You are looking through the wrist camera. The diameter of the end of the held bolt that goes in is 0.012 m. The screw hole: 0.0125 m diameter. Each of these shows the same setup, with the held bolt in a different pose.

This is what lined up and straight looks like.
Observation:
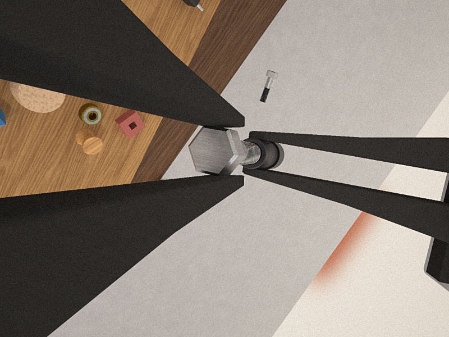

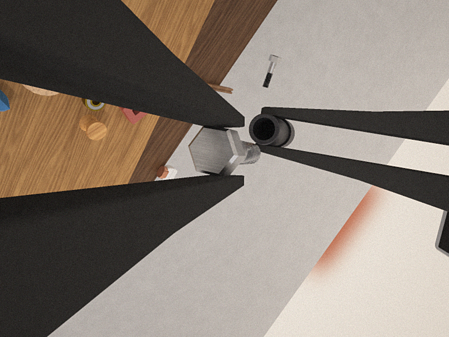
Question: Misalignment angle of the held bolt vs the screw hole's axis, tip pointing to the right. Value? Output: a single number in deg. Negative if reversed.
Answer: 0

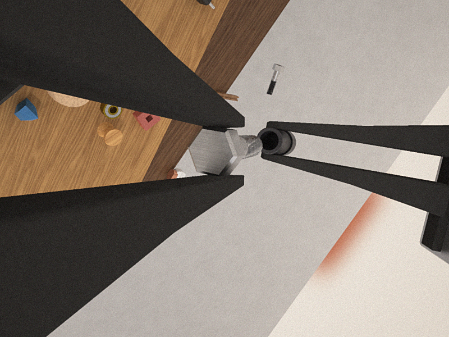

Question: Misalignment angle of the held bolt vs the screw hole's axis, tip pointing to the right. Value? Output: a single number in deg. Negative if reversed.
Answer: 1

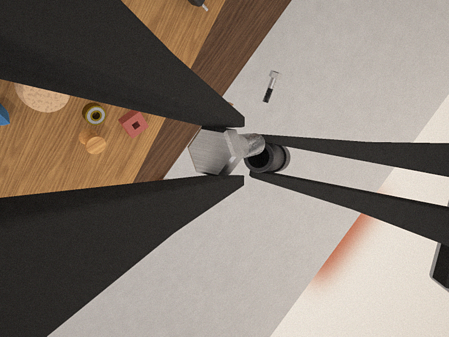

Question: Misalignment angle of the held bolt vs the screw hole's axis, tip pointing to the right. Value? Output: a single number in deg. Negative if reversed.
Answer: 3

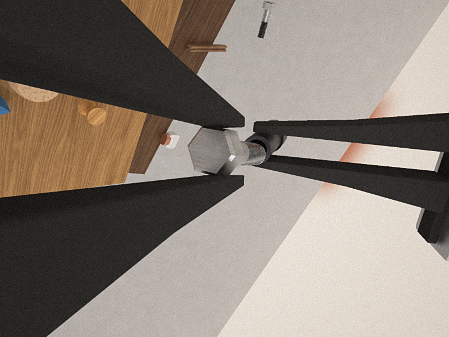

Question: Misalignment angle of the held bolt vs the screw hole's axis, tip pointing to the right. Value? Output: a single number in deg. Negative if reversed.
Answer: 5

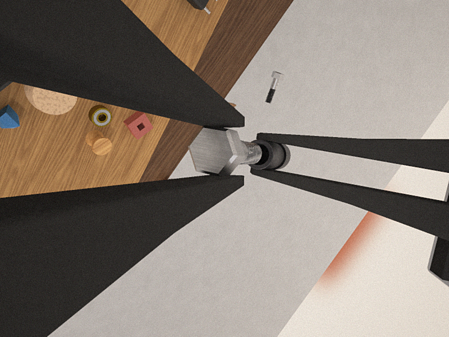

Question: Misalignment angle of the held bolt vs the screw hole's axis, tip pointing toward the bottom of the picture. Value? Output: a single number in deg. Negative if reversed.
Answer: 0

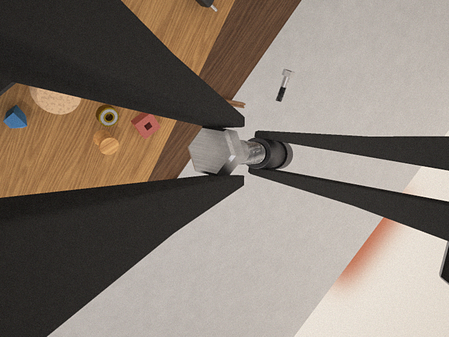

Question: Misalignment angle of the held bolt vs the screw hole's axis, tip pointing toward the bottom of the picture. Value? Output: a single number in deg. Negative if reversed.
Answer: 0

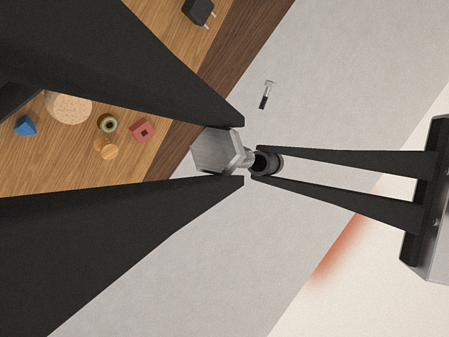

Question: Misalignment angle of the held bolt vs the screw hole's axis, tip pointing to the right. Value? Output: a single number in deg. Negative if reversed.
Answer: -4
